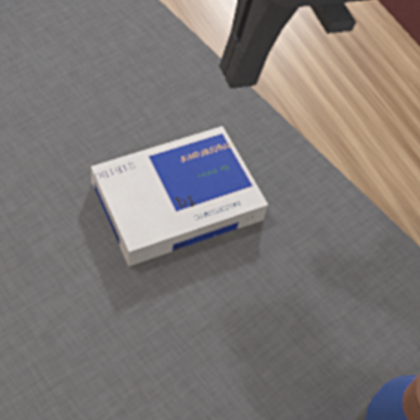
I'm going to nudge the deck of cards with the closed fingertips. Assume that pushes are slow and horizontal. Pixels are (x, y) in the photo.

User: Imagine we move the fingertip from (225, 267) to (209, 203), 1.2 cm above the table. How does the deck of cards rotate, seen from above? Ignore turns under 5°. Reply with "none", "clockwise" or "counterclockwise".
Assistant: counterclockwise
